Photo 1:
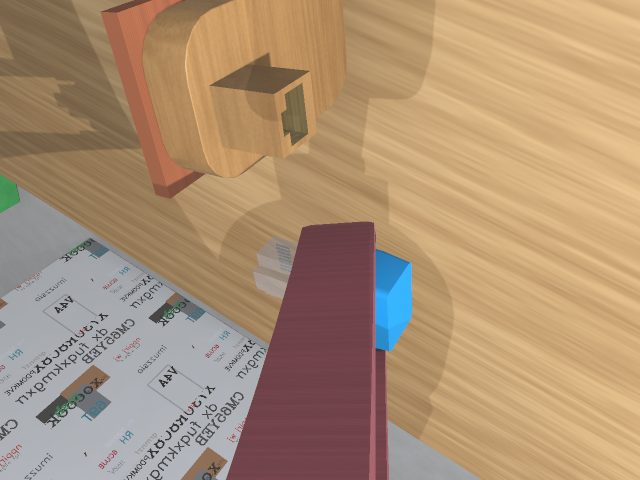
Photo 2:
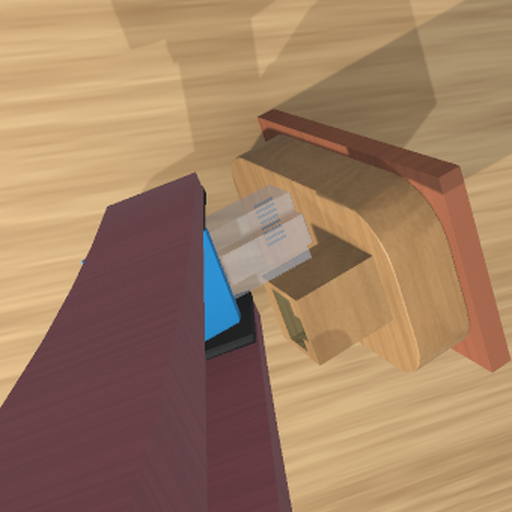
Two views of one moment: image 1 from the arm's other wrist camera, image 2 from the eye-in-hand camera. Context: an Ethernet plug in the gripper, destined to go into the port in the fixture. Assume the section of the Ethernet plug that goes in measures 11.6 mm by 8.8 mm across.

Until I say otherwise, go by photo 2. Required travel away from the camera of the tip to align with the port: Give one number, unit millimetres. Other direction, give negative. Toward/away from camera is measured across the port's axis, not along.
+30.1
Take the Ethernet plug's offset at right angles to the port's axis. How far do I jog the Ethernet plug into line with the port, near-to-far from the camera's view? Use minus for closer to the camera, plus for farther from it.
+30.1 mm
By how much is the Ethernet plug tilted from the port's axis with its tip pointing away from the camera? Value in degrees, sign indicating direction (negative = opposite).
+1
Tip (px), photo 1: (268, 264)
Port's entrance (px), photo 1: (297, 114)
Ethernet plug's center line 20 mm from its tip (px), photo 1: (346, 290)
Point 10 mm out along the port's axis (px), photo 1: (336, 120)
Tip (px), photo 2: (291, 219)
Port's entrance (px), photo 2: (289, 320)
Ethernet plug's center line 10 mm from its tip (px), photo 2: (237, 248)
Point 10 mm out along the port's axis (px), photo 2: (245, 346)
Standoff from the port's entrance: 0.3 mm
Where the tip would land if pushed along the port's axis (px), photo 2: (292, 219)
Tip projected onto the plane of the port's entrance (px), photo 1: (267, 264)
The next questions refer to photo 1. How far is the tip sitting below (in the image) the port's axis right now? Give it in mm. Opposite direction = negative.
+33.5
